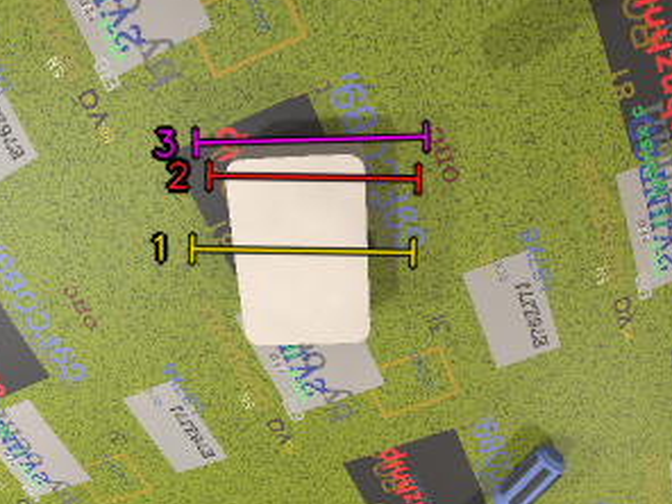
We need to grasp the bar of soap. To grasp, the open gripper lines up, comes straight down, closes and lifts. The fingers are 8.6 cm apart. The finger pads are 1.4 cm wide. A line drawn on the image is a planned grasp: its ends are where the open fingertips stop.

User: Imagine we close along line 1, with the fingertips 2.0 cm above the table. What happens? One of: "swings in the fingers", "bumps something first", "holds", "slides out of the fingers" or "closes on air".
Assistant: holds
